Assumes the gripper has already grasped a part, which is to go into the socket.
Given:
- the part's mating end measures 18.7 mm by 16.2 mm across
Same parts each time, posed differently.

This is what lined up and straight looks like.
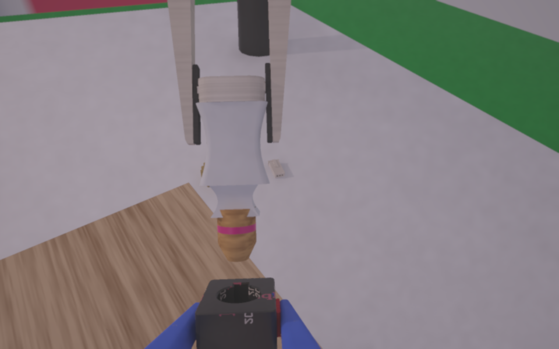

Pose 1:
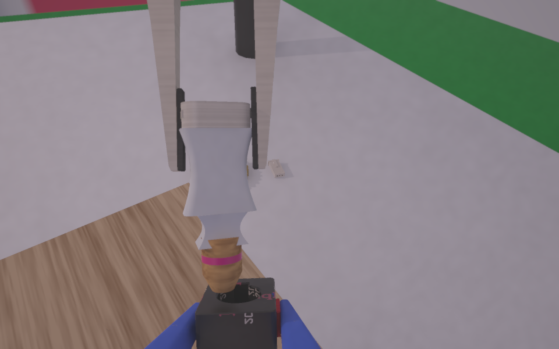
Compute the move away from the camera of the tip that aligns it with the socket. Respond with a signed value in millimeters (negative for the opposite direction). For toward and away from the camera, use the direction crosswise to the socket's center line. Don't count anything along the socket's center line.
+5
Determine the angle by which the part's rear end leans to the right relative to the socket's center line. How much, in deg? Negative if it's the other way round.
0
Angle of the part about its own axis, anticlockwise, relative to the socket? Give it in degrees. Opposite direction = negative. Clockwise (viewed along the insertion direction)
+18
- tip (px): (223, 288)
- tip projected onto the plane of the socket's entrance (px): (223, 299)
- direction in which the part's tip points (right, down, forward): [0.03, 1.00, 0.06]

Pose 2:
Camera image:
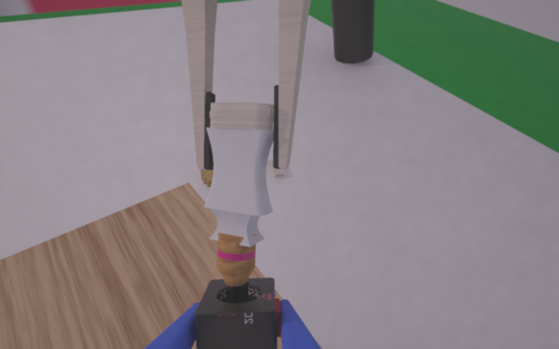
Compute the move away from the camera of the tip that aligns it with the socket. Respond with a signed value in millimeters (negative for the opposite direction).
-1
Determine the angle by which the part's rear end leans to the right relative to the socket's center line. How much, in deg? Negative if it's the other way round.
+4
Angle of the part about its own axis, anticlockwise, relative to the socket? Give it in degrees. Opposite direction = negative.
-26
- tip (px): (235, 281)
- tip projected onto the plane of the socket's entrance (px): (235, 292)
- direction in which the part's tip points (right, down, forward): [-0.05, 0.99, 0.12]
